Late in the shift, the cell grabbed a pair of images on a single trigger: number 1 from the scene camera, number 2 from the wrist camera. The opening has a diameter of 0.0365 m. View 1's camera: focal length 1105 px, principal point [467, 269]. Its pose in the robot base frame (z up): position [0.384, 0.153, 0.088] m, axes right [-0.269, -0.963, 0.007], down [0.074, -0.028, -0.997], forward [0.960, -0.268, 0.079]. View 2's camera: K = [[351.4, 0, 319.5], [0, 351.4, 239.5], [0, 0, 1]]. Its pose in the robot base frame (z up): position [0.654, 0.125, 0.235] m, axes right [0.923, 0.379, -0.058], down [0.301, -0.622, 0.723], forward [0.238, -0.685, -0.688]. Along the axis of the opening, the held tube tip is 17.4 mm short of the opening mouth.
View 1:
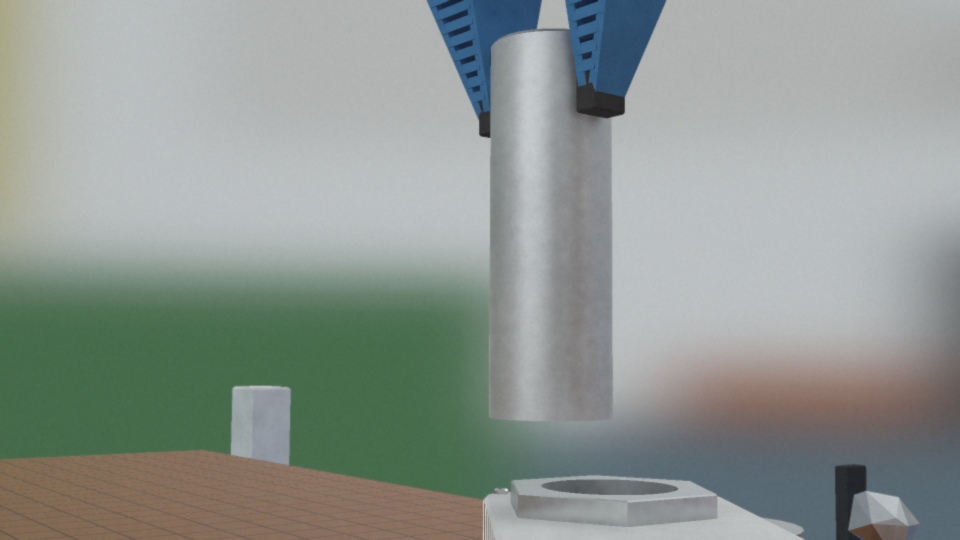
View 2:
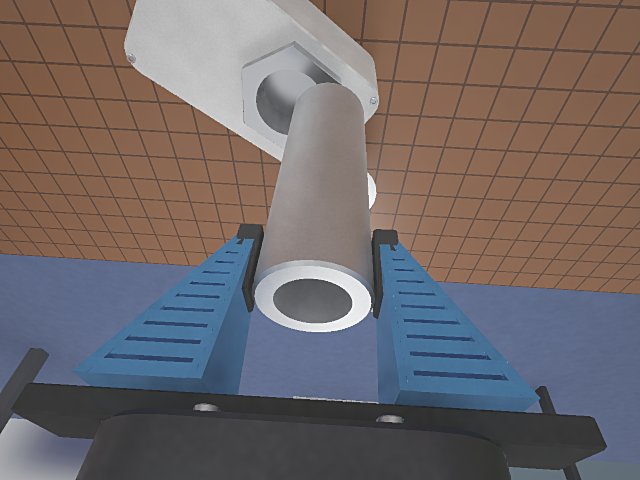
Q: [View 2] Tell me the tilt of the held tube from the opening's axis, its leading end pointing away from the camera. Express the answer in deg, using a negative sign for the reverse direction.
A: 0

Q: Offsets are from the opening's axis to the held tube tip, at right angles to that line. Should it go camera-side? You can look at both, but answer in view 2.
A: No.

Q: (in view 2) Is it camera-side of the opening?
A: Yes.
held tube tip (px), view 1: [550, 417]
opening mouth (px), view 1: [609, 486]
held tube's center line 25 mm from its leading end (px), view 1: [550, 329]
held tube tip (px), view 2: [328, 118]
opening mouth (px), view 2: [290, 104]
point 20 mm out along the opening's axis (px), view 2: [285, 123]
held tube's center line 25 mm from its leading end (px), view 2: [326, 145]
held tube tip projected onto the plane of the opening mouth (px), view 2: [329, 102]
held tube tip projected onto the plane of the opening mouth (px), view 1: [550, 479]
